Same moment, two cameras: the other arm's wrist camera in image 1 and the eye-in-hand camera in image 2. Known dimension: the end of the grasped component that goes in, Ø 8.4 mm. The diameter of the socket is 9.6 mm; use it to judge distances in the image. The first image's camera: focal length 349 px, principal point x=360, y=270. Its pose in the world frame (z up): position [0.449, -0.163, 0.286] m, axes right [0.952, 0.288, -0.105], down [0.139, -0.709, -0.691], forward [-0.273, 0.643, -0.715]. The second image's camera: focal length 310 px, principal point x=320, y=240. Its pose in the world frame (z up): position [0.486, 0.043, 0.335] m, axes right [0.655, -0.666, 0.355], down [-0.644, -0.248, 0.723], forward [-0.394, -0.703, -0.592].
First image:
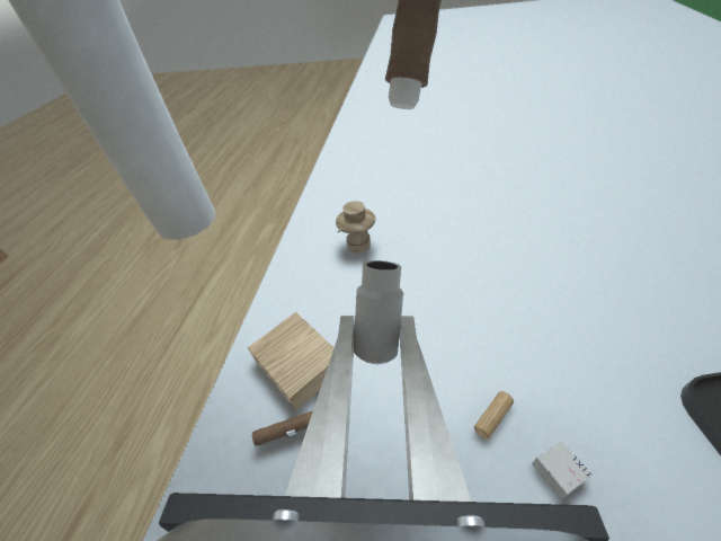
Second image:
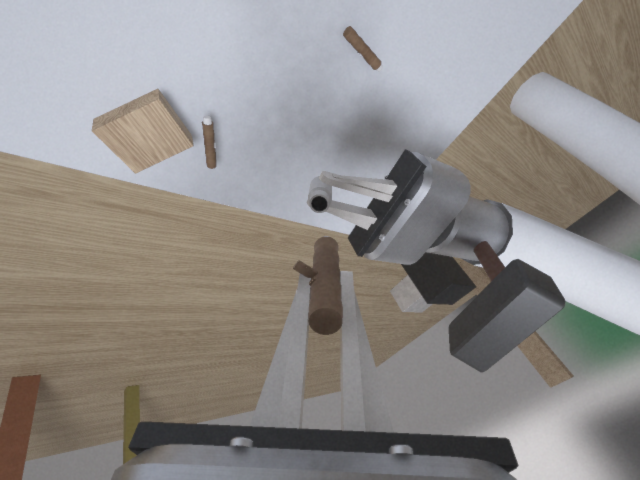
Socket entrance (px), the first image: x=382, y=265
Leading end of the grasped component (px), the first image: x=402, y=106
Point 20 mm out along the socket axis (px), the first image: x=387, y=203
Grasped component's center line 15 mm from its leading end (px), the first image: x=412, y=45
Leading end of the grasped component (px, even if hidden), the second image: x=326, y=242
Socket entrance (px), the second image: x=319, y=203
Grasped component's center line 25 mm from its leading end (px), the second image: x=326, y=267
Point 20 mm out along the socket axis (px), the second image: x=318, y=217
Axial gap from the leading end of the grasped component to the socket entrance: 47 mm
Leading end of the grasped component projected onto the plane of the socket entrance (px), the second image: x=327, y=204
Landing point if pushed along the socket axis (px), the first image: x=388, y=270
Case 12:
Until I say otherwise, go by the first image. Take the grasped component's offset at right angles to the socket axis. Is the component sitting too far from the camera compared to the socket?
No
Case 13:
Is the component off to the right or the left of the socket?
It's off to the right.
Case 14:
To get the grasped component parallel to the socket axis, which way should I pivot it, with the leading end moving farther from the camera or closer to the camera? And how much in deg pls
2° farther
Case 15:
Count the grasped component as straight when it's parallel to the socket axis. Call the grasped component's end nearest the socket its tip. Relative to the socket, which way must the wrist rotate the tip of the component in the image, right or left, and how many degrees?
Right, 5 degrees
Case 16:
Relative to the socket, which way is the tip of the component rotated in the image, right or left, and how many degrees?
Left, 5 degrees
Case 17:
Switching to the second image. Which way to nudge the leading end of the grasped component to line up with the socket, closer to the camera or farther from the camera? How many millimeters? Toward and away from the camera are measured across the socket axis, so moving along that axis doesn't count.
0 mm
